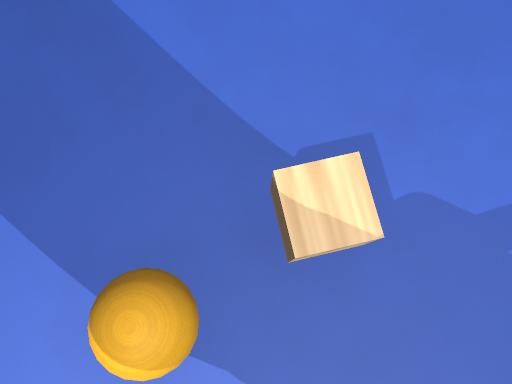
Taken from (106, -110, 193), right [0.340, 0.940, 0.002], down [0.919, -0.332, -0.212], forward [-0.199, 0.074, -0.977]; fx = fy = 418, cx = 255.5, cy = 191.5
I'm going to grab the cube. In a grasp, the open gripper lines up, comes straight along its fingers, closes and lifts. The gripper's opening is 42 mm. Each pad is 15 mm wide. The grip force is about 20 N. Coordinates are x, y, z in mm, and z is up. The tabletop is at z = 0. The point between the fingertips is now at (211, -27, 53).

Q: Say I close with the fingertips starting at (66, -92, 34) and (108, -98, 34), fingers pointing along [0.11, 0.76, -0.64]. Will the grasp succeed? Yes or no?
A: No
